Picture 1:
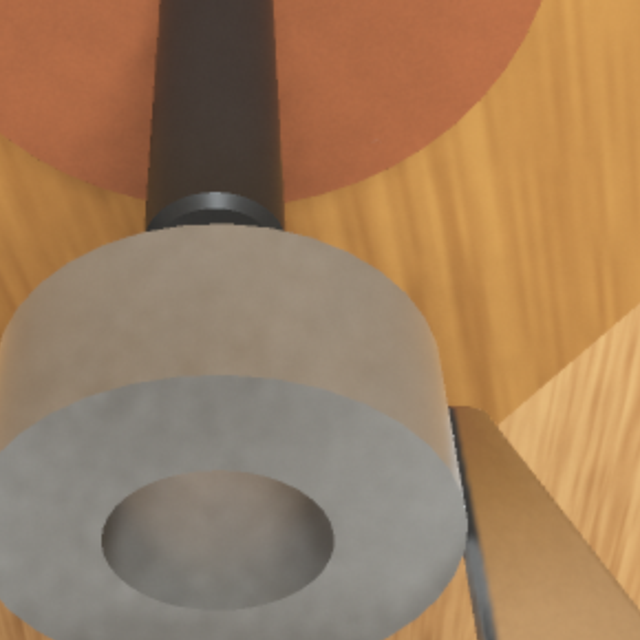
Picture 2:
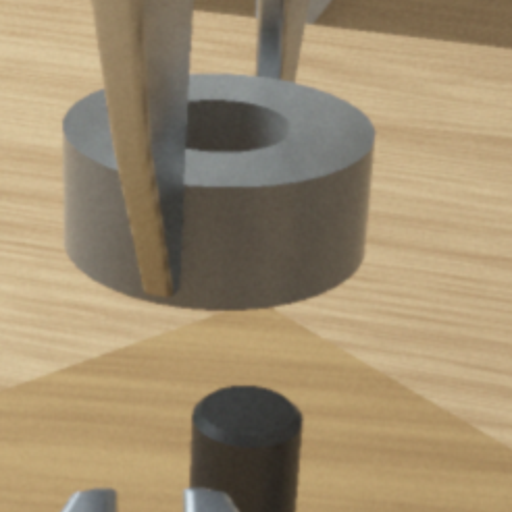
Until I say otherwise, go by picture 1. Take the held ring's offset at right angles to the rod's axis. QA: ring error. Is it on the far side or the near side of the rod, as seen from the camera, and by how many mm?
Near side, 7.0 mm
